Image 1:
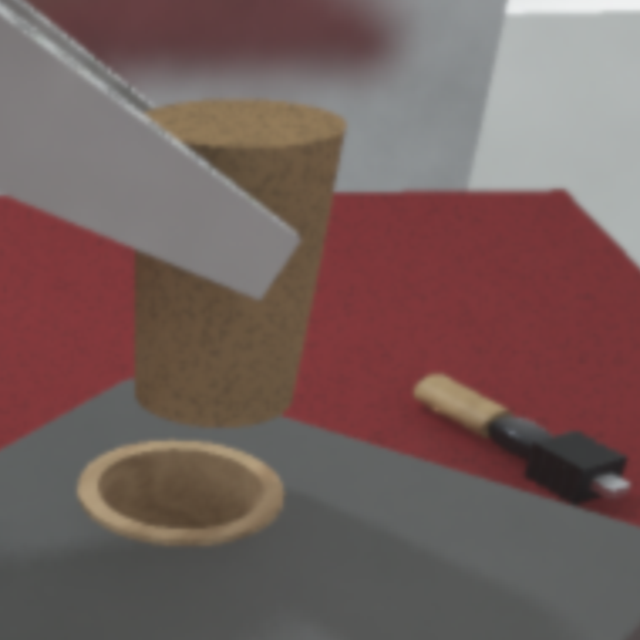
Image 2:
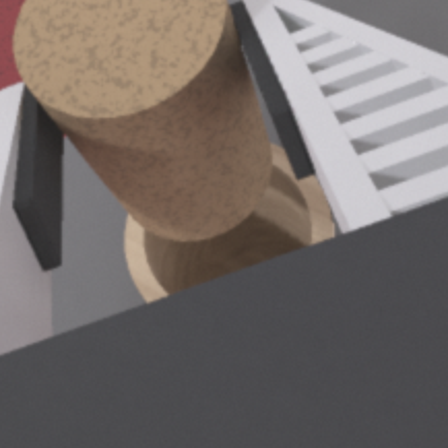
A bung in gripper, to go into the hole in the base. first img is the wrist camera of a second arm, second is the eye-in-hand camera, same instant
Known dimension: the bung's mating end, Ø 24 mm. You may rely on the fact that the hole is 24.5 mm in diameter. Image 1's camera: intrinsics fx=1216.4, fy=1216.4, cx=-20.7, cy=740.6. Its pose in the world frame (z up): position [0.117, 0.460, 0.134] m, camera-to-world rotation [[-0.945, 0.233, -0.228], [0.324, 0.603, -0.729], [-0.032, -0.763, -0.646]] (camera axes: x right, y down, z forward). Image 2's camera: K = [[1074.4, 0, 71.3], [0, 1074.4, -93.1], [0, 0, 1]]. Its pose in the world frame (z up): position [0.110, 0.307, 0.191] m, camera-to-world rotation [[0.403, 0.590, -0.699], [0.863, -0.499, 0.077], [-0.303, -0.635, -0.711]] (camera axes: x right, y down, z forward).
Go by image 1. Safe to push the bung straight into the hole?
No. Shift the bung 3.5 mm left and 1.7 mm toward the camera. Then guide it straight in.

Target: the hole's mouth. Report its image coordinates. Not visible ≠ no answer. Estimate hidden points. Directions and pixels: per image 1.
x=180, y=486

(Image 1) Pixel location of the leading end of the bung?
x=212, y=394

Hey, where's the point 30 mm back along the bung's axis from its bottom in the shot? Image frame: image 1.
x=236, y=167

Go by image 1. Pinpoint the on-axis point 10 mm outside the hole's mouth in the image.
x=185, y=424

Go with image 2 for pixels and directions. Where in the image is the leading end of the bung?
x=192, y=164

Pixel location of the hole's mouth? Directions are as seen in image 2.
x=225, y=230

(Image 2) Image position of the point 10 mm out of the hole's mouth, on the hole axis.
x=211, y=199

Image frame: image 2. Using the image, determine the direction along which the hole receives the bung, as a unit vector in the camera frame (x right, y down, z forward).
[0.30, 0.64, 0.71]

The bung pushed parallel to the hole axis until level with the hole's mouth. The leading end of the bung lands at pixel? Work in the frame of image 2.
x=213, y=208

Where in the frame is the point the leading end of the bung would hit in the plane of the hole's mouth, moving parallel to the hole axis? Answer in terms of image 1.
x=204, y=482

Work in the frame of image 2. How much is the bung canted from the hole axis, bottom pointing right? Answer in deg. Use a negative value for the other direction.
1

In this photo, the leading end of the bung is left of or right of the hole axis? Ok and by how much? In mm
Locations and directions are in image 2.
left, 0.2 mm
